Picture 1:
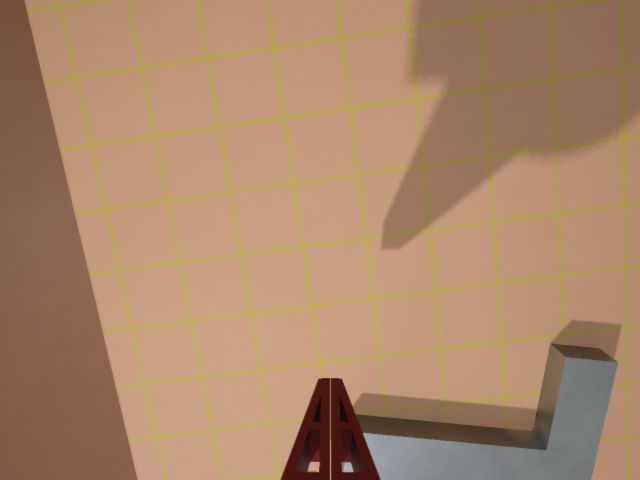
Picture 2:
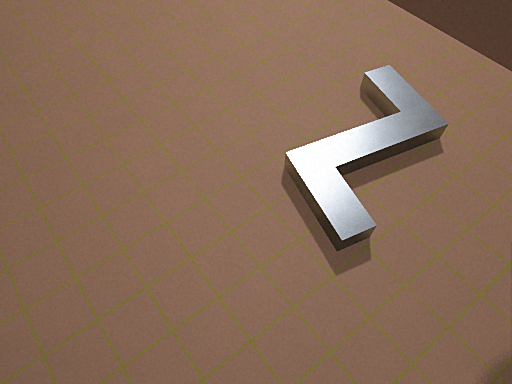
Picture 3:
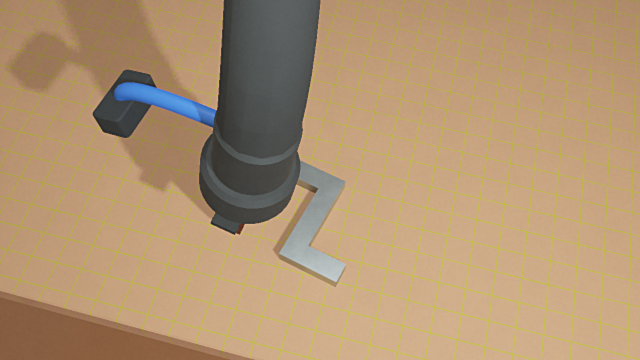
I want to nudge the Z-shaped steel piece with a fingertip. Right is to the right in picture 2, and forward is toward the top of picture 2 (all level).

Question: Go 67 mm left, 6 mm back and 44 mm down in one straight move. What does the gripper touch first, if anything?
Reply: Nothing
